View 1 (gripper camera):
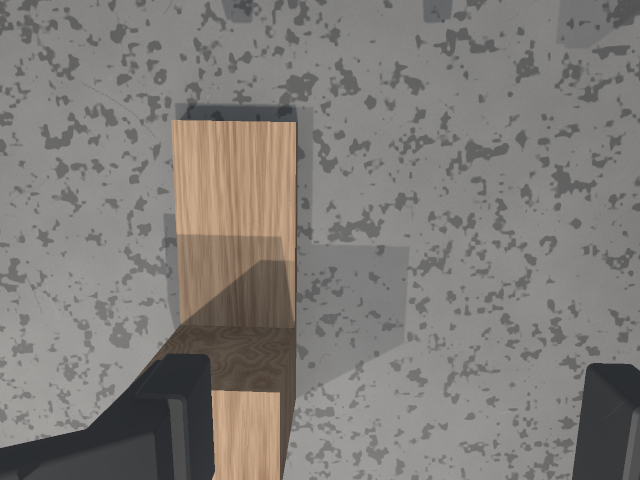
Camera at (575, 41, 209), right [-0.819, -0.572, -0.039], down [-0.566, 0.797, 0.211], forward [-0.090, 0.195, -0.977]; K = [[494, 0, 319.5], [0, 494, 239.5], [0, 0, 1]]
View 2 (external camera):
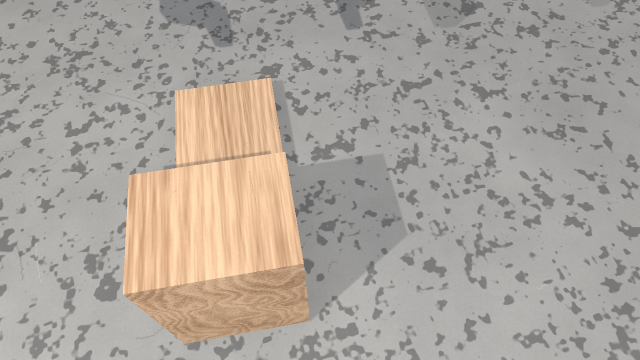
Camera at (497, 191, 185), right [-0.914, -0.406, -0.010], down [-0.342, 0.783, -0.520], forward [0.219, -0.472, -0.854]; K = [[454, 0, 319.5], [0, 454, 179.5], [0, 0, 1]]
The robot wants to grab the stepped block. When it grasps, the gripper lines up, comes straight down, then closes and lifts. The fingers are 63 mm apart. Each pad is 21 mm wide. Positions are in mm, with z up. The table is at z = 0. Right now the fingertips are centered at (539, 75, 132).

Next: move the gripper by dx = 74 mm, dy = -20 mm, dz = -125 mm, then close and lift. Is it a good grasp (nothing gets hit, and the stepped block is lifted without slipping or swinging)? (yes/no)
yes

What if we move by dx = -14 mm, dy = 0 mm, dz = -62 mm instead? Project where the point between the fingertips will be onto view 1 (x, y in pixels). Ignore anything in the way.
(408, 325)

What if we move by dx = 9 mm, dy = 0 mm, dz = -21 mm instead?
(348, 342)

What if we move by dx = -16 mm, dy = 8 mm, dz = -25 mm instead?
(418, 420)

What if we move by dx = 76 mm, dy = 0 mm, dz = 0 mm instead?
(9, 166)

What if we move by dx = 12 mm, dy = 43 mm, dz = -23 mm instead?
(229, 469)

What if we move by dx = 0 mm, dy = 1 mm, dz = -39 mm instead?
(373, 336)

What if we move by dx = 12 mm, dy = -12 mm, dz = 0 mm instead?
(379, 329)
